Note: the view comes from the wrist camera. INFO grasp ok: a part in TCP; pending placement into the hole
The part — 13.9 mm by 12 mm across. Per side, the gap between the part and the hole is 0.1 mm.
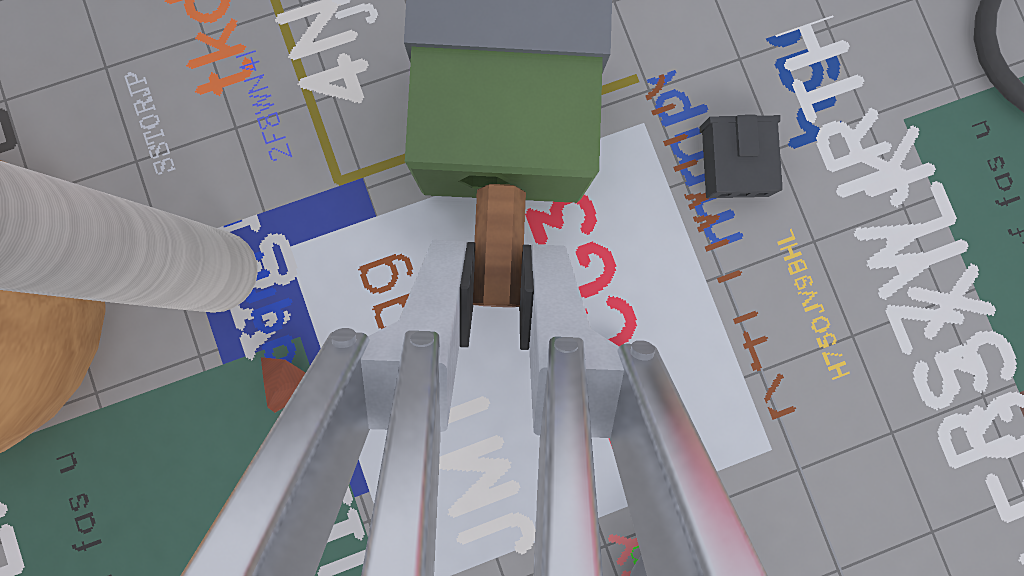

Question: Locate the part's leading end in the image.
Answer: (501, 189)
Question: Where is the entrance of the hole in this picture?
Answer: (484, 182)
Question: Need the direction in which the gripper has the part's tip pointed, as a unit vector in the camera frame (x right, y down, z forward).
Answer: [0.04, -1.00, 0.08]
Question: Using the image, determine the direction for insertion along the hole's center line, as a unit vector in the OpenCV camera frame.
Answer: [0.04, -1.00, 0.08]
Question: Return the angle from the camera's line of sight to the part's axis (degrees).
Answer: 75°
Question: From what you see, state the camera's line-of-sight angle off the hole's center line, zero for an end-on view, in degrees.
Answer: 75°
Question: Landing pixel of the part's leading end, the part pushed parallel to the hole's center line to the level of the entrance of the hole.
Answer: (501, 182)
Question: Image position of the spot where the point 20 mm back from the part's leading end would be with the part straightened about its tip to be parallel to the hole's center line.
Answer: (498, 259)
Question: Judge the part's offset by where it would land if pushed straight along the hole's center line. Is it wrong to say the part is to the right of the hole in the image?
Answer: No
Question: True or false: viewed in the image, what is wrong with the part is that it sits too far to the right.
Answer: True
